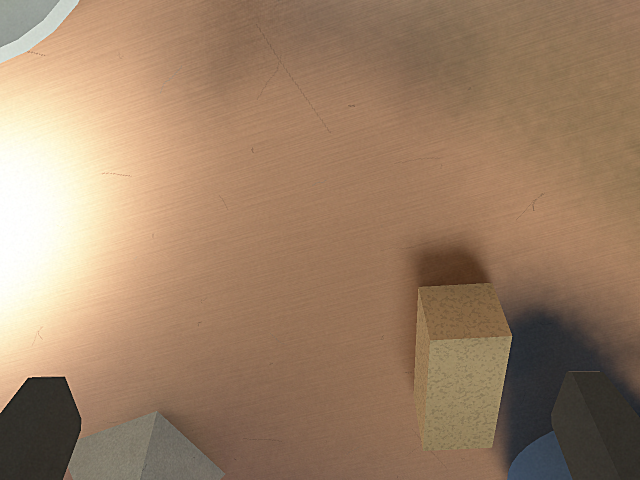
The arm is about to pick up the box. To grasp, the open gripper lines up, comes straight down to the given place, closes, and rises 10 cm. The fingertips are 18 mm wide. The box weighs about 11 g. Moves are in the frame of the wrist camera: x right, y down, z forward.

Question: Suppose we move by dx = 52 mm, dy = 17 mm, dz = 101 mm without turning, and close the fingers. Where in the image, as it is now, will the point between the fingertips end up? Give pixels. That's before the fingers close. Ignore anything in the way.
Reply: (453, 370)

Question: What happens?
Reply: It's held firmly, and lifts cleanly.
